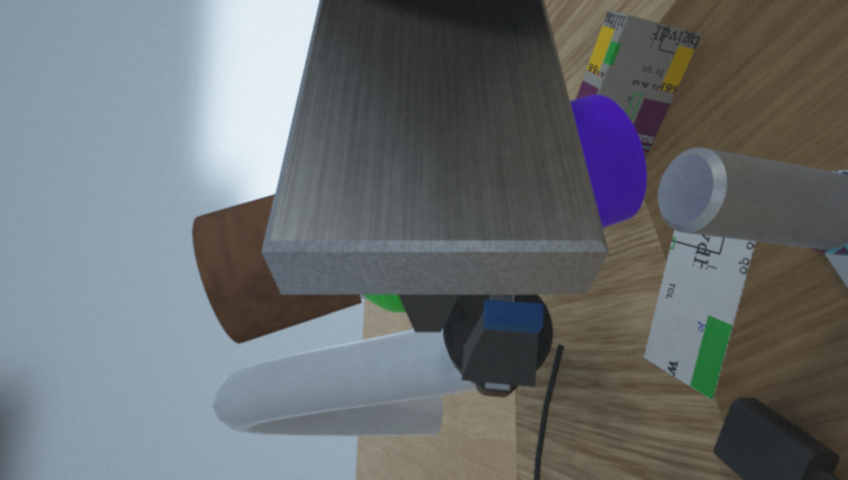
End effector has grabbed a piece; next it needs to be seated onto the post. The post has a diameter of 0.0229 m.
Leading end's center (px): (605, 159)
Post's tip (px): (683, 189)
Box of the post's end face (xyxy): [658, 154, 713, 224]
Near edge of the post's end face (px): (711, 194)
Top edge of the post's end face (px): (693, 154)
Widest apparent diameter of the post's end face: 72 px
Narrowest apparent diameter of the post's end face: 53 px
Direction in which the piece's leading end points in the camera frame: [0.94, -0.30, 0.15]
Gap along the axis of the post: 23.1 mm
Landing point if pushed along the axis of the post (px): (677, 170)
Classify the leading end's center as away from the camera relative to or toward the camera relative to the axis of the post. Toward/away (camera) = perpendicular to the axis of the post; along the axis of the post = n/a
Away
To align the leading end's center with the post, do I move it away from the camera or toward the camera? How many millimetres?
Toward, 3.9 mm
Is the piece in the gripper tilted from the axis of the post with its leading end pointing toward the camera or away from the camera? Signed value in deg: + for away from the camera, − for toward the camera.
-2.3
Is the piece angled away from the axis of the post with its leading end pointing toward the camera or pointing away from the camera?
Toward
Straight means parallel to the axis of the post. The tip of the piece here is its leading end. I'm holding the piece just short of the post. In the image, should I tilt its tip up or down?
Down
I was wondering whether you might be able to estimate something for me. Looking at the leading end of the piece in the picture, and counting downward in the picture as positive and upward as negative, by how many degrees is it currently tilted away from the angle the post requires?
-24.1°
